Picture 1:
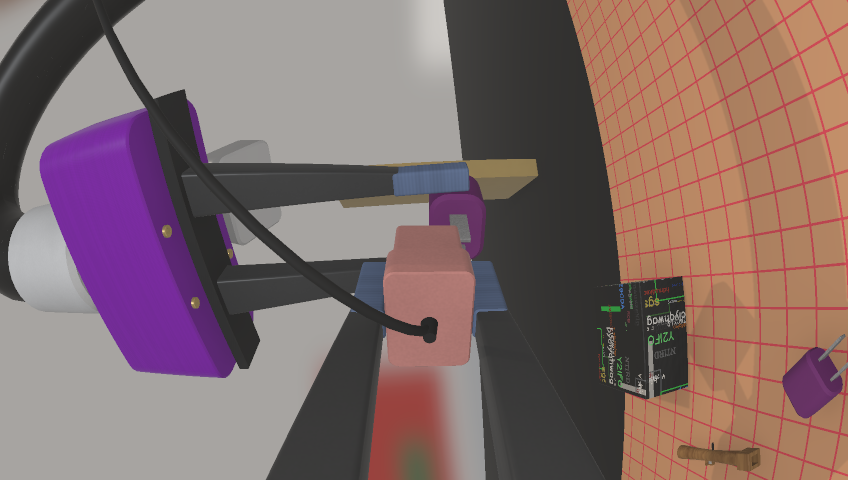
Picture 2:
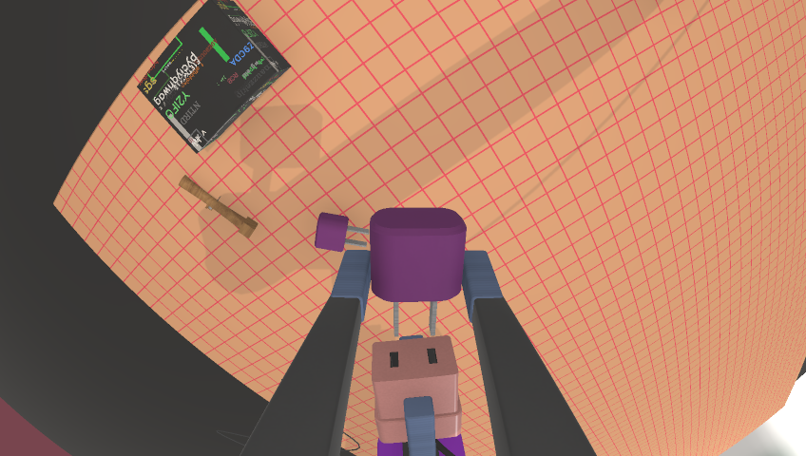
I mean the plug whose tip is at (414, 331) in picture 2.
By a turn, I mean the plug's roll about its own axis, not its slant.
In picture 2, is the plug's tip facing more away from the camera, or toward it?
Away
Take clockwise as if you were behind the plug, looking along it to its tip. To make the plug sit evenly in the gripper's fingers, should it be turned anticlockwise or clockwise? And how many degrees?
Clockwise, 4°
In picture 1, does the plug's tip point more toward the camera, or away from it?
Toward
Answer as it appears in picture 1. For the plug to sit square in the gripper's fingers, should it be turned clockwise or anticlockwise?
Anticlockwise
